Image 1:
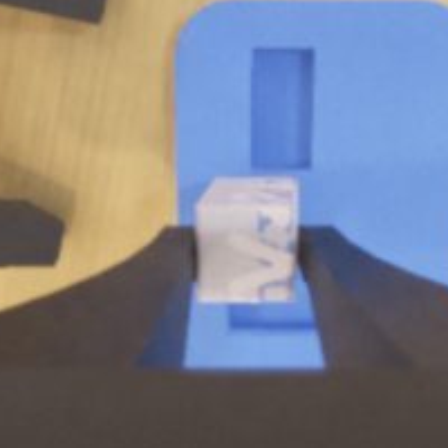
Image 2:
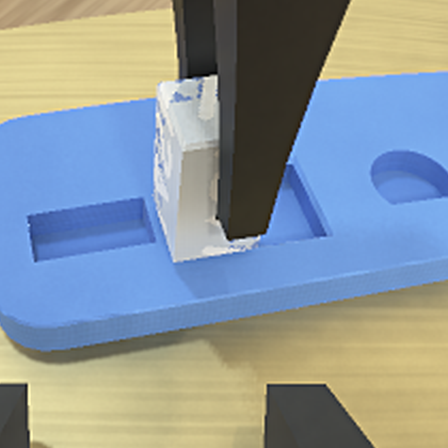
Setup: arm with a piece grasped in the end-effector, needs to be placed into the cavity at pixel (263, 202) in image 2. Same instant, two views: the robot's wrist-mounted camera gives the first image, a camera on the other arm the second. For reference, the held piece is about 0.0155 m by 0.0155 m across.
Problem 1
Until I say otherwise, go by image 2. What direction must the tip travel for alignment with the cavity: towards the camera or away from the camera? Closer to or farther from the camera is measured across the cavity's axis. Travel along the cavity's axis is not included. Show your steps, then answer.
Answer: Image 2: tip at (203, 223), cavity at (263, 202)
Image 1: tip at (257, 218), cavity at (280, 283)
Let g be the gap along the axis, d the offset away from image 2's camera, and s the offset to the right in image 2
s ≈ -10.4 mm
In image 2 it looks -6.0 mm out along the axis: 0.69 g + 0.72 d + 0.04 s = -6.0
In image 1 it looks -3.9 mm across the axis (right is positive): 0.9 d - 0.43 s = -3.9
Solving: g = 1.6 mm, d = -9.3 mm
=> away
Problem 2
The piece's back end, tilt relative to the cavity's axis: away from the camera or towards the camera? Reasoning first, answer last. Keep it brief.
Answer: Tip at (203, 223)
20 mm back along its center line: (213, 147)
If it were straight, that would be at (212, 143)
The difference has a component of 3.8 px towards the camera
At about 4.12 px/mm, that's 3.8 / 4.12 = 0.9 mm
Its back end leans asin(0.9 / 20) = 3° that way, so its tip points away from the camera
=> towards
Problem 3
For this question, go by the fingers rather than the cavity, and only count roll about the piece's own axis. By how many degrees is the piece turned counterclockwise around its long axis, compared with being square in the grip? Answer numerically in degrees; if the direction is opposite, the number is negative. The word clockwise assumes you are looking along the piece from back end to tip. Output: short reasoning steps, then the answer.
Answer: Across its tip, its midline runs from (166, 230) to (240, 217)
Square in the fingers, that would run from (166, 229) to (240, 218)
So it's rolled about 1° counterclockwise
=> 1
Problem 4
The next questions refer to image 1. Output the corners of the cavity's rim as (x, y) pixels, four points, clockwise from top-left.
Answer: (229, 233), (332, 234), (329, 332), (229, 330)
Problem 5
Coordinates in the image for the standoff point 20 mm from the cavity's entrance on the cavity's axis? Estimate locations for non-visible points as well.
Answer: (281, 315)
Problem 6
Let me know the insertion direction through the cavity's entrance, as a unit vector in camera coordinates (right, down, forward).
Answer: [0.04, -0.24, 0.97]
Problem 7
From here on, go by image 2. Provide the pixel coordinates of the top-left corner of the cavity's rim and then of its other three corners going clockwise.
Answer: (200, 173), (293, 160), (328, 233), (228, 248)
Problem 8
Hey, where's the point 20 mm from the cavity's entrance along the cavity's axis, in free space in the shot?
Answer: (277, 123)
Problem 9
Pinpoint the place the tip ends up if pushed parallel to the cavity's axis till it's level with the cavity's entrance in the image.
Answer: (203, 229)
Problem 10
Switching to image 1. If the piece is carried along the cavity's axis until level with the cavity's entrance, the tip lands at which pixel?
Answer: (257, 216)
